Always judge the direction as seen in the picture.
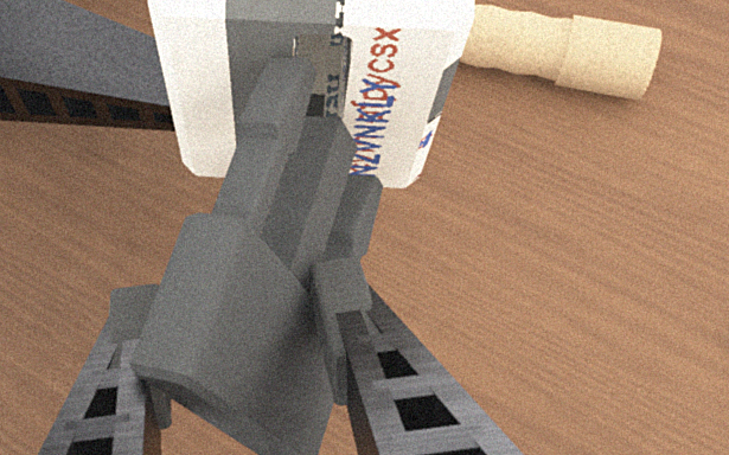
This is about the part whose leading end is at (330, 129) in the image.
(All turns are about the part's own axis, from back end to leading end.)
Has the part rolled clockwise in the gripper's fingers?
no
